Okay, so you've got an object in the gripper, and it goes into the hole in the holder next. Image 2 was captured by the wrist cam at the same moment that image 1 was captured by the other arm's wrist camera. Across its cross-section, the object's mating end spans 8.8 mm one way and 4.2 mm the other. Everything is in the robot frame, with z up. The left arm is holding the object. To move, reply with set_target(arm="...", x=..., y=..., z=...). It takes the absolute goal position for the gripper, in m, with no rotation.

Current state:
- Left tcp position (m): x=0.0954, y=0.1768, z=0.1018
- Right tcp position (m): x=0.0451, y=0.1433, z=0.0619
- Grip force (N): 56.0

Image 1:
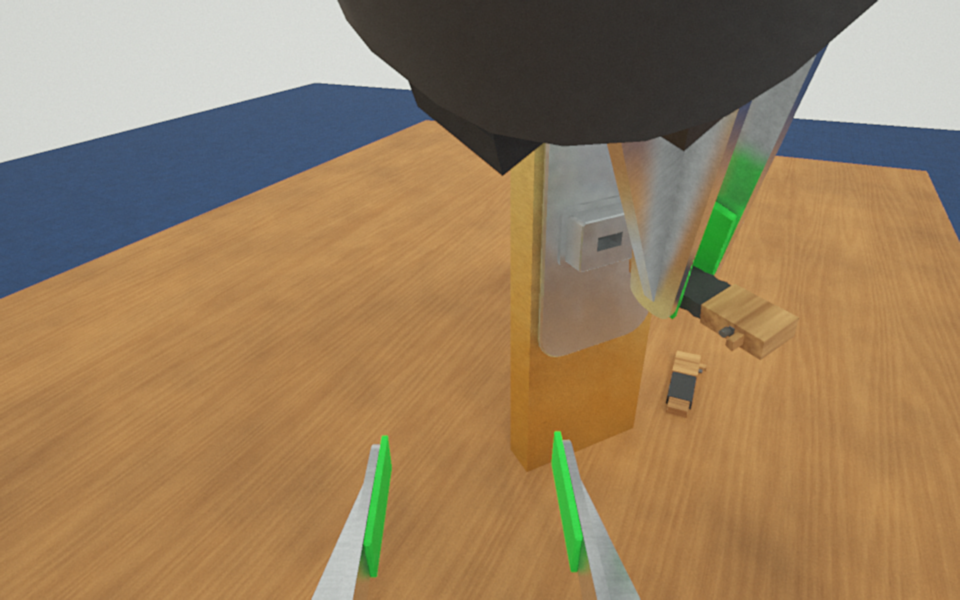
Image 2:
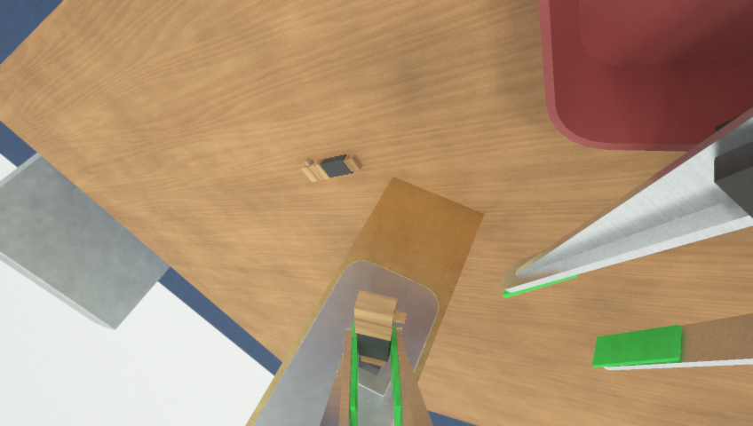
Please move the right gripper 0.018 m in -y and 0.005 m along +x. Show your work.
Now at x=0.0451, y=0.1433, z=0.0619
Move by x=0.0050, y=-0.0180, z=0.0000
x: 0.0451 + 0.0050 = 0.0501
y: 0.1433 - 0.0180 = 0.1253
z: 0.0619 + 0.0000 = 0.0619
=> set_target(arm="right", x=0.0501, y=0.1253, z=0.0619)
